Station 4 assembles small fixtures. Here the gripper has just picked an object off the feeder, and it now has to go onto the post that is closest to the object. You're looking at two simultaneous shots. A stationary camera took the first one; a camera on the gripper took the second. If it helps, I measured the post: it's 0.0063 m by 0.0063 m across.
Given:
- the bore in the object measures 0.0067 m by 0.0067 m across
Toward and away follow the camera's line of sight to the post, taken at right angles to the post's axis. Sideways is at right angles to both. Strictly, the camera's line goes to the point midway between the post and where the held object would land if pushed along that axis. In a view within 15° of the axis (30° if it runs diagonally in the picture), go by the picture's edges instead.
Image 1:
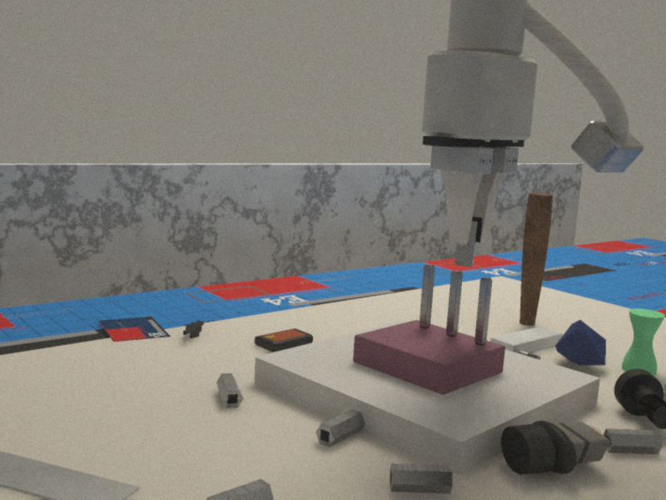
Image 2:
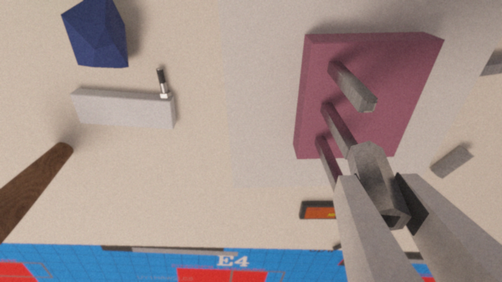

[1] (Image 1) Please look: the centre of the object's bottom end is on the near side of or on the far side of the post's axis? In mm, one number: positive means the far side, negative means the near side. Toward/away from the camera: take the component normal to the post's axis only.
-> -4.1

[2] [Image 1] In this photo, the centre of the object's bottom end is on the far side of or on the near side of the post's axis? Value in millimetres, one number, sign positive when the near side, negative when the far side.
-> 4.1

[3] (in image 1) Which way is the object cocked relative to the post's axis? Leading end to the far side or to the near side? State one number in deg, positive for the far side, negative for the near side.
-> -10

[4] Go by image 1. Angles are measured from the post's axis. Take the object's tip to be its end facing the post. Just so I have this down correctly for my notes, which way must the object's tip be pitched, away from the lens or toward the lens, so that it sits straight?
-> Away

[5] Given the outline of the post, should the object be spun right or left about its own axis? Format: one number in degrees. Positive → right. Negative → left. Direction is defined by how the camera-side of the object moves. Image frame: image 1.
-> -1

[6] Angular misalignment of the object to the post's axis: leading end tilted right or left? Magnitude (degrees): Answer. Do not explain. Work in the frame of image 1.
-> 1° left

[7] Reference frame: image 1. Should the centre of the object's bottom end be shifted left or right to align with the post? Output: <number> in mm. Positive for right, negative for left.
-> -4.1

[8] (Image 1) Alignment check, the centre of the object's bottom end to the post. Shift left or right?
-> Left

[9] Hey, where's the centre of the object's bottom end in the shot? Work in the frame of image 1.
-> (463, 266)

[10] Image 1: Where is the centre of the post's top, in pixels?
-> (457, 271)

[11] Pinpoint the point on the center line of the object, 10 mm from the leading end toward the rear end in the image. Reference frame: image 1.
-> (465, 251)

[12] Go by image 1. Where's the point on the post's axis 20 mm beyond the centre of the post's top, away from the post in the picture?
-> (459, 243)

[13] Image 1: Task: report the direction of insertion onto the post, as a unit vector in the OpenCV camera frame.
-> [-0.06, 0.98, 0.18]

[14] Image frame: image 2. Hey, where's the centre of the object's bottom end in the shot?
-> (364, 153)

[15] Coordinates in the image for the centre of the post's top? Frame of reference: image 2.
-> (354, 156)

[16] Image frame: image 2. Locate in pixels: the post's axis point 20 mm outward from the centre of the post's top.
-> (373, 189)

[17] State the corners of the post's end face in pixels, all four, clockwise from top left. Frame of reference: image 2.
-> (349, 151), (361, 151), (358, 160), (347, 160)

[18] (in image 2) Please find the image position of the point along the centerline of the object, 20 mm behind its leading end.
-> (376, 191)

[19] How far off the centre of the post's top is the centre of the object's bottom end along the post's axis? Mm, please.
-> 4.9 mm

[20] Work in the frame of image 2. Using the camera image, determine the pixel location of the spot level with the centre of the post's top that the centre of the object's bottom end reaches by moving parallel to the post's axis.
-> (359, 146)

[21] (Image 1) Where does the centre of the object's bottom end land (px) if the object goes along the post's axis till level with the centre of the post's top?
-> (462, 272)
